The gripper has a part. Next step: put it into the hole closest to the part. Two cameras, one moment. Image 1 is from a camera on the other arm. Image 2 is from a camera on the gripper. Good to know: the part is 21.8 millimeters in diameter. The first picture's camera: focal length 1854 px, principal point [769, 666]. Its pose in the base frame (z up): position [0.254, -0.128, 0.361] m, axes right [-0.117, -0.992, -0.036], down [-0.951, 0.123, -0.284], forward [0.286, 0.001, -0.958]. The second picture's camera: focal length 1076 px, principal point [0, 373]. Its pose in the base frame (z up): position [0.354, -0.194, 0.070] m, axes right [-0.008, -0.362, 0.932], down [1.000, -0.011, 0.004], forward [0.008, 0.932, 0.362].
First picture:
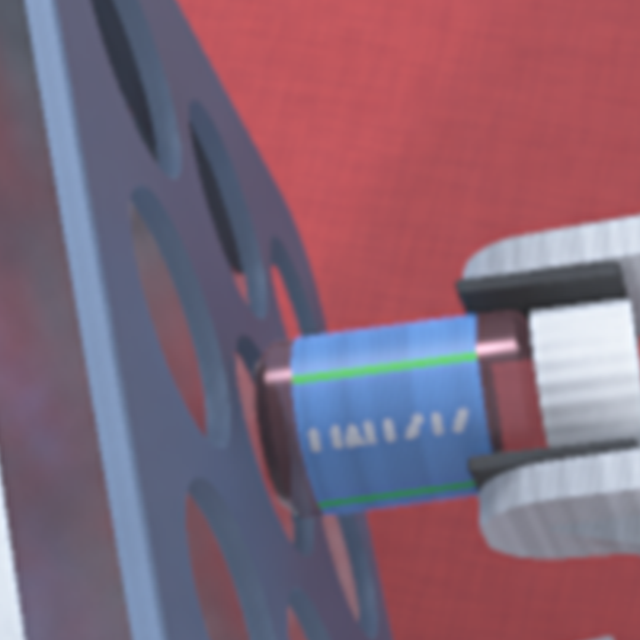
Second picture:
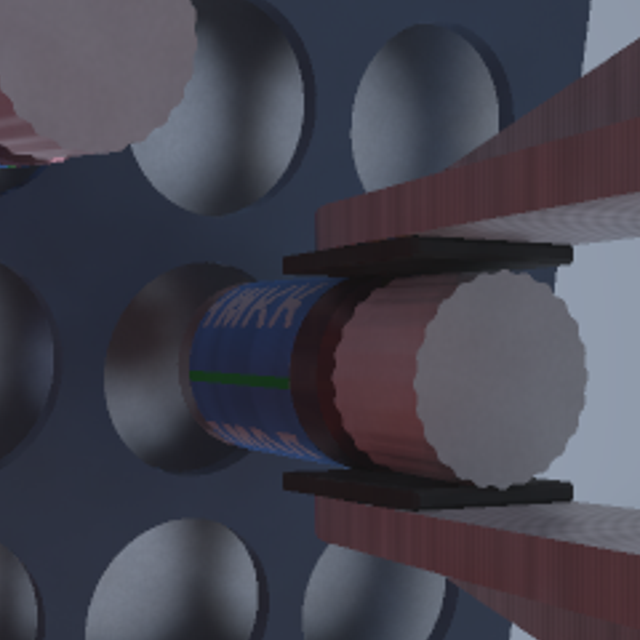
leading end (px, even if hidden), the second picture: [242, 364]
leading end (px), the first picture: [273, 433]
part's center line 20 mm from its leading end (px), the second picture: [335, 370]
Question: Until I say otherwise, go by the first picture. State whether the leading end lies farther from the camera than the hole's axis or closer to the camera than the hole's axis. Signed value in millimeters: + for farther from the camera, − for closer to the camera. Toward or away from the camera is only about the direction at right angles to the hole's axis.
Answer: -5.5
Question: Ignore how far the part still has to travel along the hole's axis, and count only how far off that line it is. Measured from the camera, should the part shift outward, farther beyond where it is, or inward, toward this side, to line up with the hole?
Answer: Outward
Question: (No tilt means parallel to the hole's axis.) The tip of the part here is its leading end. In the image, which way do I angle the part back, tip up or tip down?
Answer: Tip down
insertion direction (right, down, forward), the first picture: [-0.97, 0.25, -0.04]
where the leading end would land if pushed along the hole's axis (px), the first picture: [264, 435]
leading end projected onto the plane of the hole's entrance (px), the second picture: [238, 363]
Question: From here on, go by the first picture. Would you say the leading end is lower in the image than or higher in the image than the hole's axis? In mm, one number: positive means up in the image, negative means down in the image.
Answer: 1.7
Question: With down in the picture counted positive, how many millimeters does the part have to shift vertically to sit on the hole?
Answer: 1.7 mm
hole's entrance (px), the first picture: [276, 446]
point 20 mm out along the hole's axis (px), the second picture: [292, 395]
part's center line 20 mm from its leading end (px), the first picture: [435, 411]
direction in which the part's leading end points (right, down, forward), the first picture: [-0.99, 0.14, -0.04]
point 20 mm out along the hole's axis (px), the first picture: [431, 407]
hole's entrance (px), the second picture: [201, 370]
